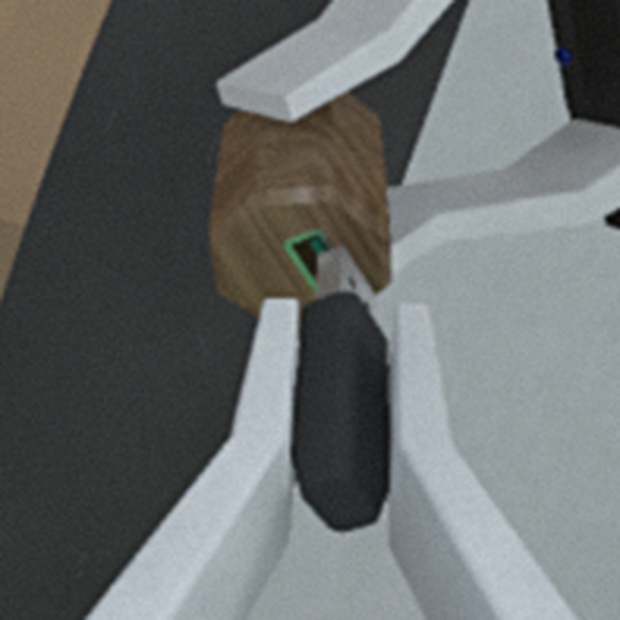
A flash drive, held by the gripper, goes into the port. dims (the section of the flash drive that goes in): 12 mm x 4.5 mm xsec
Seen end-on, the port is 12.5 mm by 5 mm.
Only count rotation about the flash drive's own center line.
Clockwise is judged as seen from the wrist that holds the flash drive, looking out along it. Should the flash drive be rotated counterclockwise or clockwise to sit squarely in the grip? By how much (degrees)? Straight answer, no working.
28° clockwise
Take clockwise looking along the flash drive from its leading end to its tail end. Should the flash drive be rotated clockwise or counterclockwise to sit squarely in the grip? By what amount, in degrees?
28° counterclockwise
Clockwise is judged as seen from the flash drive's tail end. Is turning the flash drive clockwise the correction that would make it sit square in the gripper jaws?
yes
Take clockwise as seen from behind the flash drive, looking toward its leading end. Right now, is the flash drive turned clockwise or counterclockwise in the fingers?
counterclockwise
